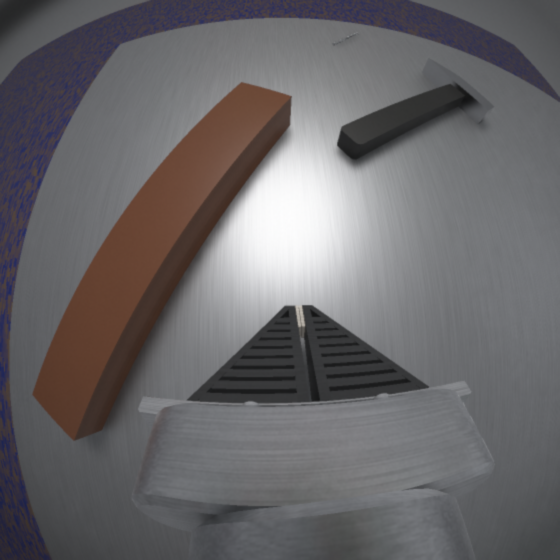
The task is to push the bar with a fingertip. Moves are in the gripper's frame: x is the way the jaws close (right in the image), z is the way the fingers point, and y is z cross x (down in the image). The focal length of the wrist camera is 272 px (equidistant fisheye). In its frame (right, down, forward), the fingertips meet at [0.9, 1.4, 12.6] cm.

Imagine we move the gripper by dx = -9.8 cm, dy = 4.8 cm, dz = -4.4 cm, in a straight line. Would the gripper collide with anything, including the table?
No.
